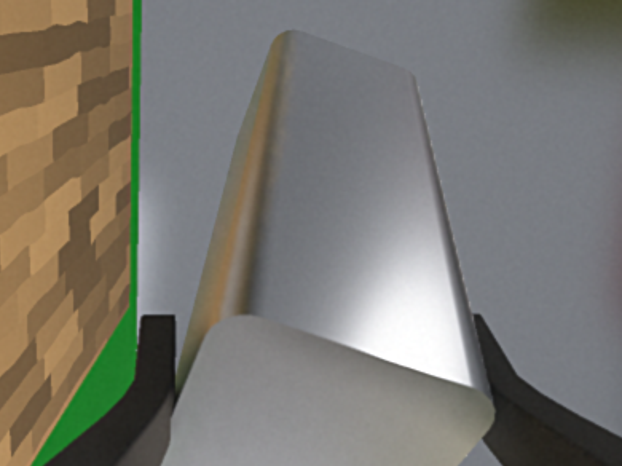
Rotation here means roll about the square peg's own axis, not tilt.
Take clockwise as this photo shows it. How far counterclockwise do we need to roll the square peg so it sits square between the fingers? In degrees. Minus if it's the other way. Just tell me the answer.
+16

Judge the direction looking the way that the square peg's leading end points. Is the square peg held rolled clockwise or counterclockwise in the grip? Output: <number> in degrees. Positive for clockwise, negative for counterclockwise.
+16

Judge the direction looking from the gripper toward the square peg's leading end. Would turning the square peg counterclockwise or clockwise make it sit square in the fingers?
counterclockwise

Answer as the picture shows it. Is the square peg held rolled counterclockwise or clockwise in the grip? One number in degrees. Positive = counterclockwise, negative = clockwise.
-16
